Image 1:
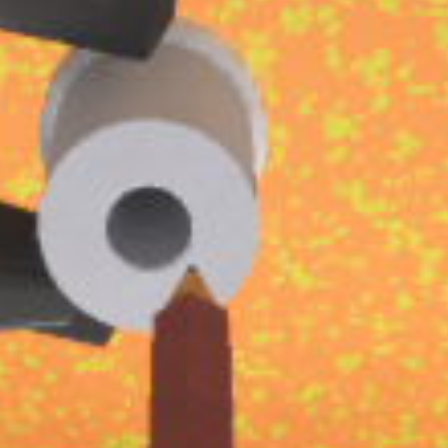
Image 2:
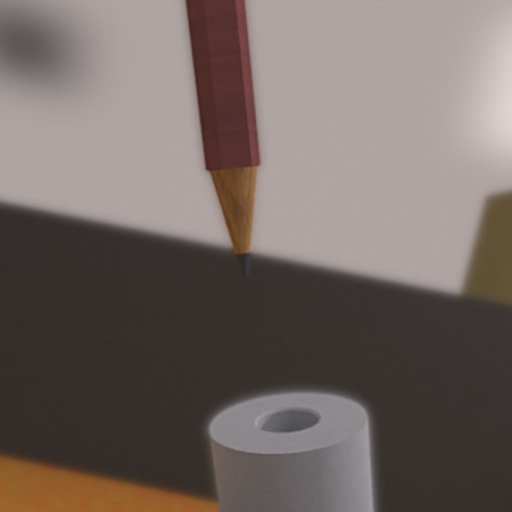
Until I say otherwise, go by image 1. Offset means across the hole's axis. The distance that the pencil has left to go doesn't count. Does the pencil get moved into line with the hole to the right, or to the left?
left

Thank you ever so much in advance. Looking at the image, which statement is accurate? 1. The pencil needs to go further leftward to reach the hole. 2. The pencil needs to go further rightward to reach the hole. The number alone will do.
1

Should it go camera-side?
No.

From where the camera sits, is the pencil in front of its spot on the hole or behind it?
in front

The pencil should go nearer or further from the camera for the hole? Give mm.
Further, 3.5 mm.
